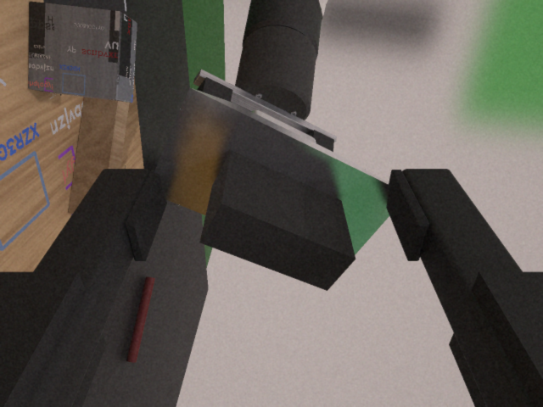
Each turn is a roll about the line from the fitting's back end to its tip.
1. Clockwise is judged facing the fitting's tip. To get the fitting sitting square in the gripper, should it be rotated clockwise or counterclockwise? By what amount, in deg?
clockwise, 28 degrees
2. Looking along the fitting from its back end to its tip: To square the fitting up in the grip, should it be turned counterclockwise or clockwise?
counterclockwise
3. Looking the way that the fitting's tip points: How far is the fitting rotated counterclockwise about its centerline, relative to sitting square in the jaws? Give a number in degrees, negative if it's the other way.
-28
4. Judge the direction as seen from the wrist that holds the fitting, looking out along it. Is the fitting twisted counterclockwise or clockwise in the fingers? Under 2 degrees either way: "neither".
clockwise
